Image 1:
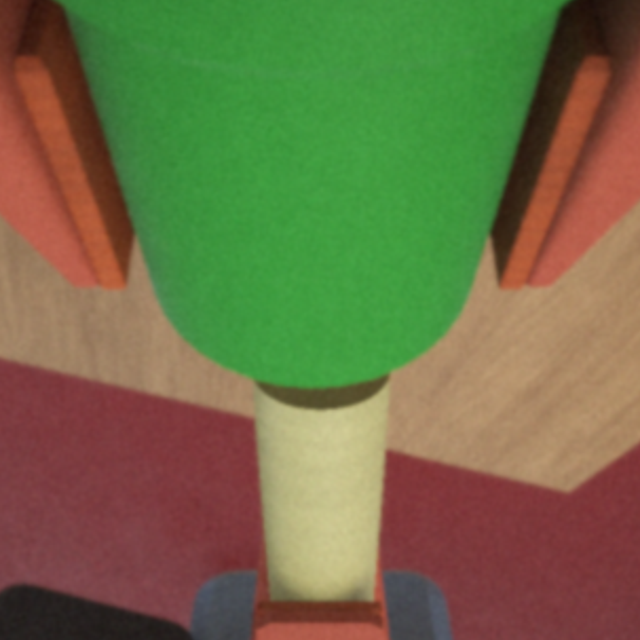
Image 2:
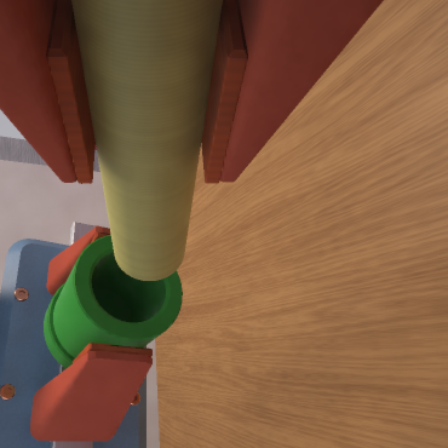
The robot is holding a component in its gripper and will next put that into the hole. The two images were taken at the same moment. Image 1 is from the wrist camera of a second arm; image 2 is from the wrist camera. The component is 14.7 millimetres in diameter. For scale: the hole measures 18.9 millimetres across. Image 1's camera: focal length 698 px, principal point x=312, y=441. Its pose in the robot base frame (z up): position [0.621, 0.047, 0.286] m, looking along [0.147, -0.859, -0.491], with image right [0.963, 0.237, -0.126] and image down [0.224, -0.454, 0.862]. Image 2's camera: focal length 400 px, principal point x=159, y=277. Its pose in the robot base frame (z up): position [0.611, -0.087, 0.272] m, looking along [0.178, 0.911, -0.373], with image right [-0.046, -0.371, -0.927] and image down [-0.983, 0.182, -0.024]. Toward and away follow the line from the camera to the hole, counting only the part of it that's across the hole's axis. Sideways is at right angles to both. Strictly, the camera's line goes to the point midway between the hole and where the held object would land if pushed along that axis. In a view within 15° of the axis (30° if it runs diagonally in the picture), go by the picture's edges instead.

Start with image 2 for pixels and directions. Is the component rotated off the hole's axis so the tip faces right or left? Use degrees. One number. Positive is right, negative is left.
+18
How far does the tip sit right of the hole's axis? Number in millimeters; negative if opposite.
-1.7
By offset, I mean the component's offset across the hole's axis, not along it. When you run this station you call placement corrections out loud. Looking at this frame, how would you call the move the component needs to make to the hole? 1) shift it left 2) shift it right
2
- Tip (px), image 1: x=321, y=367
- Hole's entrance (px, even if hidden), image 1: x=312, y=252
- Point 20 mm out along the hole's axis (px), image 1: x=312, y=377
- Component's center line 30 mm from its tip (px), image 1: x=321, y=552
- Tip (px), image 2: x=149, y=249
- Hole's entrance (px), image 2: x=131, y=283
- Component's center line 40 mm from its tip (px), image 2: x=148, y=77
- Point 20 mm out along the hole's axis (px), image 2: x=164, y=244
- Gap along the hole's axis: 15.7 mm
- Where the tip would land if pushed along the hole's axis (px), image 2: x=125, y=279
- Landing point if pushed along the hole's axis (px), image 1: x=323, y=265
